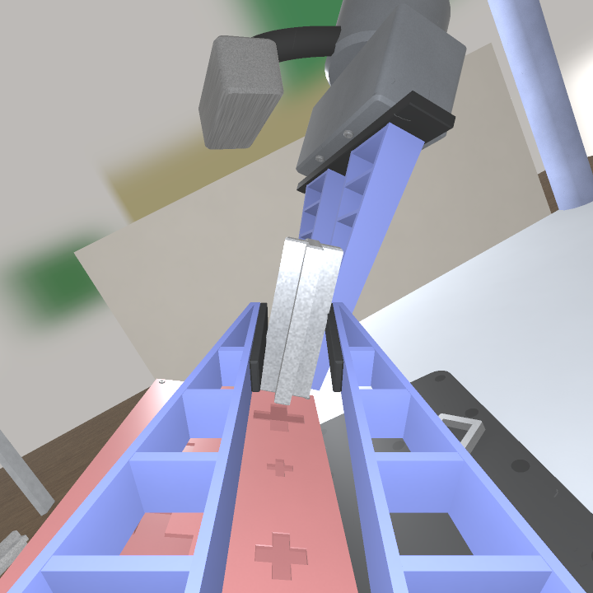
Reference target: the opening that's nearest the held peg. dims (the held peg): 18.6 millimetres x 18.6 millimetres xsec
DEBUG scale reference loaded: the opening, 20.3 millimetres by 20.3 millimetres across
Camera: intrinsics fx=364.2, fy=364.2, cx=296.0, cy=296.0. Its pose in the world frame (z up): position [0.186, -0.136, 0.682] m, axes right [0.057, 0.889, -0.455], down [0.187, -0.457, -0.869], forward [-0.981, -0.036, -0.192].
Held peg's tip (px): (282, 390)
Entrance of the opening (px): (281, 554)
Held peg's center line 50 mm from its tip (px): (312, 253)
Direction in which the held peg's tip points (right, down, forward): [-0.20, 0.94, 0.26]
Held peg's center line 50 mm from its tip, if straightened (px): (302, 251)
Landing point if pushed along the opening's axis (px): (258, 552)
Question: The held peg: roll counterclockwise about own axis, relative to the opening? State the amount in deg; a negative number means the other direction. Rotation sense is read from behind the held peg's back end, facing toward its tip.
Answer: -2.1
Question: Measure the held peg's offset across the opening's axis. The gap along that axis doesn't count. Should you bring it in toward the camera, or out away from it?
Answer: Out away from it
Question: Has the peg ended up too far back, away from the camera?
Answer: No
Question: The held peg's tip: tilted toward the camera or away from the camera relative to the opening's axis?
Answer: Away
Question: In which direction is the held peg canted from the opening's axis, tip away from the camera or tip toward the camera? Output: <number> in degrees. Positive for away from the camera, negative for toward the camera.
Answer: 4.9
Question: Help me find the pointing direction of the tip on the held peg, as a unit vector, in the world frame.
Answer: [-0.09, -0.62, -0.78]
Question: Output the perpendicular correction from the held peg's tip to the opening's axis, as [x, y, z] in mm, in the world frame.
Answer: [0.0, 7.3, -5.2]
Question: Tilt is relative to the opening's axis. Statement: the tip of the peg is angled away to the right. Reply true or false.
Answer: false
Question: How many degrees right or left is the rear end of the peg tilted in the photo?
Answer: 3.7° right.
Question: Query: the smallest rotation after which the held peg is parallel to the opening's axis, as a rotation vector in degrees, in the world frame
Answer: [3, -4, 3]
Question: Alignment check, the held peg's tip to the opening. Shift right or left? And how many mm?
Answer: Right, 9 mm
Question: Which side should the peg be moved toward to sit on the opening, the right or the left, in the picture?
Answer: right
